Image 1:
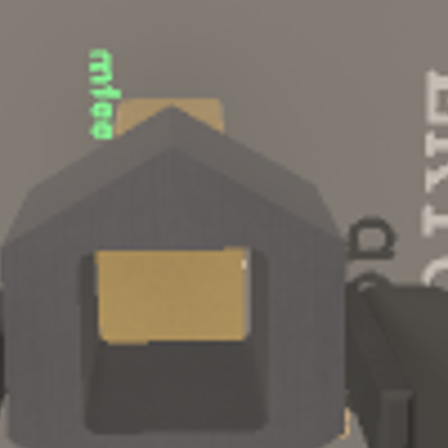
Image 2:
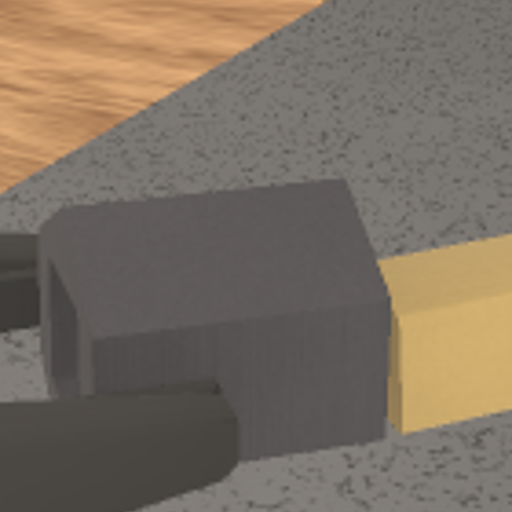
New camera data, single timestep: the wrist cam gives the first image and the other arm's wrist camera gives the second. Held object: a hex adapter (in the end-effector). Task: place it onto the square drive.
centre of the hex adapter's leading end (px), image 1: (173, 266)
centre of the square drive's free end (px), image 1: (171, 307)
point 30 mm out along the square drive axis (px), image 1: (172, 432)
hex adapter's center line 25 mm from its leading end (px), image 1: (174, 337)
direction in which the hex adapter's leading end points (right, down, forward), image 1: [-0.01, -0.25, 0.97]
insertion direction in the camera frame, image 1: [-0.01, -0.33, 0.95]
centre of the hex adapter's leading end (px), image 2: (342, 312)
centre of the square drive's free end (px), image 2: (375, 348)
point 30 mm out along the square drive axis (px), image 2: (70, 413)
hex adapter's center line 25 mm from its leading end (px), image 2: (82, 347)
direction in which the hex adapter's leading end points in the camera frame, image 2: [0.95, -0.08, 0.30]
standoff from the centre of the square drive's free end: 3.4 mm
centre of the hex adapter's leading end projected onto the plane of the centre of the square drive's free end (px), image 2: (375, 306)
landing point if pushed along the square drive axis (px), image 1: (173, 255)
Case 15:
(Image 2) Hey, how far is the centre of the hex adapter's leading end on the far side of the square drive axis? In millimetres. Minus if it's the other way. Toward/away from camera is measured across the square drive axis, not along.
-2.5
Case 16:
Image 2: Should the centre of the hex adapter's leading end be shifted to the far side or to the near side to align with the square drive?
far side
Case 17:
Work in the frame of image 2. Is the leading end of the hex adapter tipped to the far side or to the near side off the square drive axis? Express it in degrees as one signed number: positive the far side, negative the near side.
+2
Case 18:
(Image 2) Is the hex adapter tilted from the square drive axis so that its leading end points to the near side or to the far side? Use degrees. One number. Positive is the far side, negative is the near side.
+2
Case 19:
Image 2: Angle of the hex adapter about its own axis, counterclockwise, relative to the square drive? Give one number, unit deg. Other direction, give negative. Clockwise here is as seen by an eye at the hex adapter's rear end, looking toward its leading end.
0
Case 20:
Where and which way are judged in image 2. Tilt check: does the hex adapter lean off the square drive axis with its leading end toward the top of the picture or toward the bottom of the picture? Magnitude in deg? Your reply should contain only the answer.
down, 4°
